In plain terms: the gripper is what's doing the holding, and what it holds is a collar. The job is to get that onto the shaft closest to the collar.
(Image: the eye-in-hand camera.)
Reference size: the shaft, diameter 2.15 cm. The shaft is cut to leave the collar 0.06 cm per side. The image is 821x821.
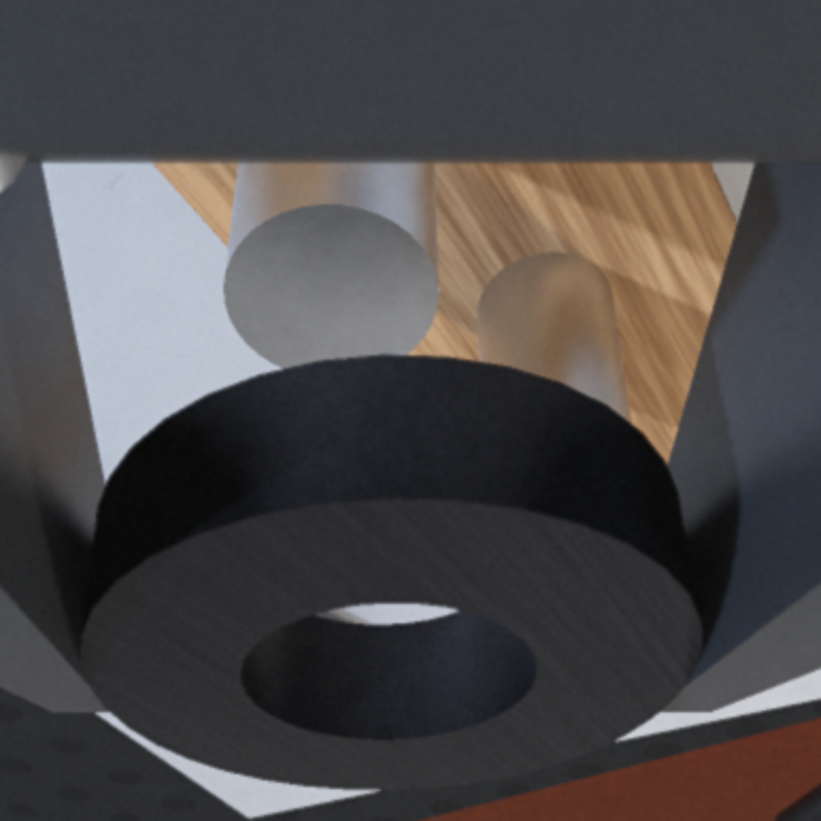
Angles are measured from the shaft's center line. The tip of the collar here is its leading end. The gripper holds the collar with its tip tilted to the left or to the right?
The tip is tilted to the left.
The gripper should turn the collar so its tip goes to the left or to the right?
So the tip goes to the right.
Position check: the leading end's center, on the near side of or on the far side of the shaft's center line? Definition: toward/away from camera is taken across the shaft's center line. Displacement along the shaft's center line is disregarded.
near side
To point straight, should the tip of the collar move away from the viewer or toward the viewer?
away
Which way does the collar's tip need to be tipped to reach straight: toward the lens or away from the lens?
Away from the lens, by 4°.
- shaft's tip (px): (330, 298)
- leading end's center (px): (384, 554)
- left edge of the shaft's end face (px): (223, 296)
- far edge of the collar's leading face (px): (374, 683)
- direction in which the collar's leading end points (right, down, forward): [0.00, -0.89, 0.46]
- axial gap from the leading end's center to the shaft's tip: 34 mm
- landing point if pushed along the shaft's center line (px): (387, 272)
